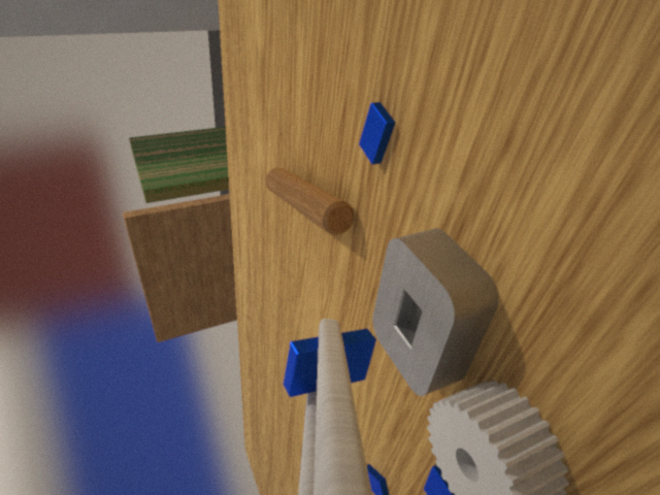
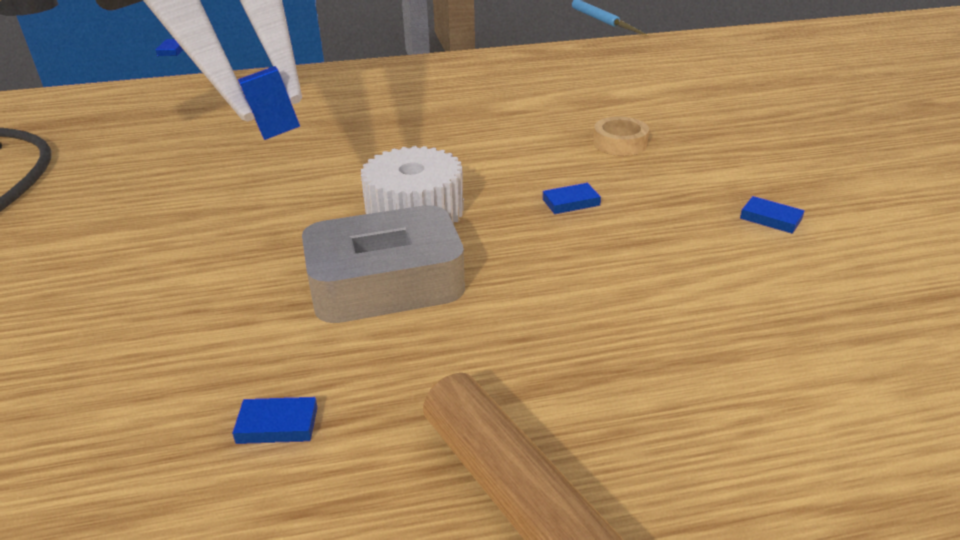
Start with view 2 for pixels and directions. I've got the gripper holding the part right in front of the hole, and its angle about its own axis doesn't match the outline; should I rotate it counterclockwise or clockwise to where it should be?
Rotate it 9.4° clockwise.
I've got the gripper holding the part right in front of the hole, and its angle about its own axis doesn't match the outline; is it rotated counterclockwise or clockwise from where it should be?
It's rotated 9.4° counterclockwise from where it should be.
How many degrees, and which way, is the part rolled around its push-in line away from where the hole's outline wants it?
9.4° counterclockwise.
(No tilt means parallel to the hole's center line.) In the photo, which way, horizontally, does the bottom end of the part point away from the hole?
Right
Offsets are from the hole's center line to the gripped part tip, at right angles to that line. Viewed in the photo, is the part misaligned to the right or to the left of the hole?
Left
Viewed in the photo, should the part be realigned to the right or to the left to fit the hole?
Right
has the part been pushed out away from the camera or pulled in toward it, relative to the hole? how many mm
pushed out away from the camera, 26 mm
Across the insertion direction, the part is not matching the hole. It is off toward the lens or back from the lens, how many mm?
Back from the lens, 26 mm.
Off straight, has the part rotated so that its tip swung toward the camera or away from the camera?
Away from the camera
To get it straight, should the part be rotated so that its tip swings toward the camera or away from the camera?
Toward the camera
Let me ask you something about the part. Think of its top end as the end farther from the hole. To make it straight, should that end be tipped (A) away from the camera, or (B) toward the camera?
A
